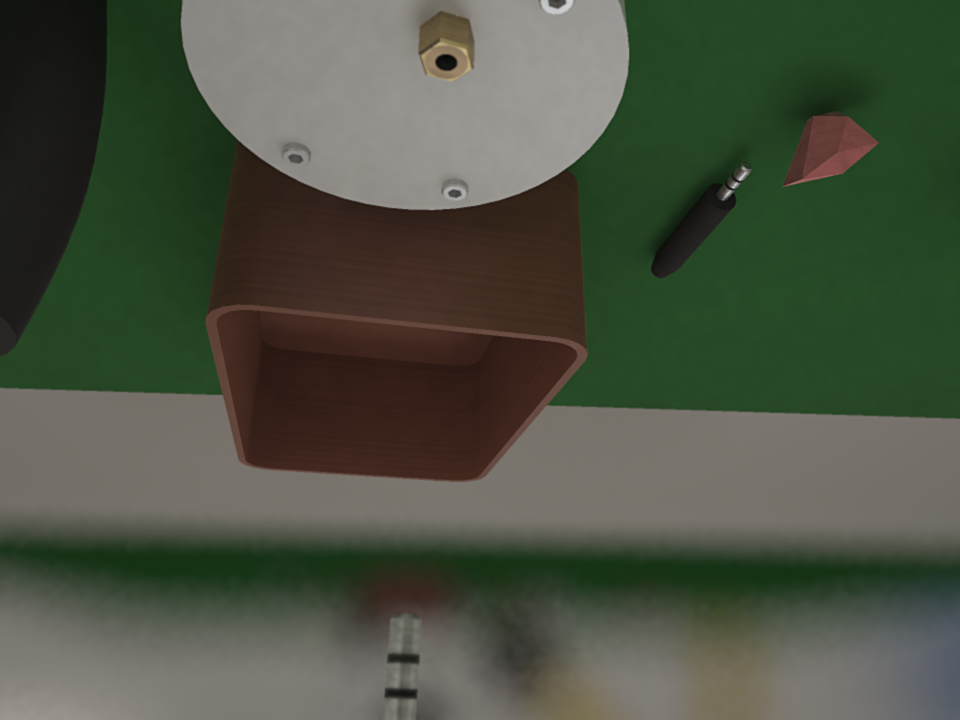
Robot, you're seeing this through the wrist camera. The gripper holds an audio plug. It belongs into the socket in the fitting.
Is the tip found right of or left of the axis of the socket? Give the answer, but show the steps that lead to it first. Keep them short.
Tip at (406, 614), socket at (446, 62)
Gap along the axis ≈ 86.2 mm
Pushed straight in, it lands at (432, 50)
Its miss has a component of 14.8 px left
Scale that way ≈ 6.19 px/mm
Offset = 14.8 / 6.19 = 2.4 mm
=> left

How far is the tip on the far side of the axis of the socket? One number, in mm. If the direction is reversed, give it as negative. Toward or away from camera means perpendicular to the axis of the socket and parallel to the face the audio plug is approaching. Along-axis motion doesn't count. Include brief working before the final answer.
Tip at (406, 614), socket at (446, 62)
Gap along the axis ≈ 86.2 mm
Pushed straight in, it lands at (432, 50)
Its miss has a component of 11.4 px towards the camera
Scale that way ≈ 4.78 px/mm
Offset = 11.4 / 4.78 = 2.4 mm
=> -2.4

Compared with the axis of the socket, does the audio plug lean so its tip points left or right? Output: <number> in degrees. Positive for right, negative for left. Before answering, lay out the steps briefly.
Tip at (406, 614)
10 mm back along its center line: (399, 711)
If it were straight, that would be at (402, 711)
The difference has a component of 2.6 px left
At about 9.27 px/mm, that's 2.6 / 9.27 = 0.3 mm
Its back end leans asin(0.3 / 10) = 2° that way, so its tip points right
=> 2

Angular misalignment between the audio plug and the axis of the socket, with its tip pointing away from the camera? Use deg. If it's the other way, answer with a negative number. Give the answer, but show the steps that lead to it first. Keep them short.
If it were straight, the audio plug would be seen about 85° from end-on
It's seen about 85° from end-on
Its back end leans 85 - 85 = 0°
=> 0
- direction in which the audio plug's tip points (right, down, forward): [0.04, -0.91, 0.41]
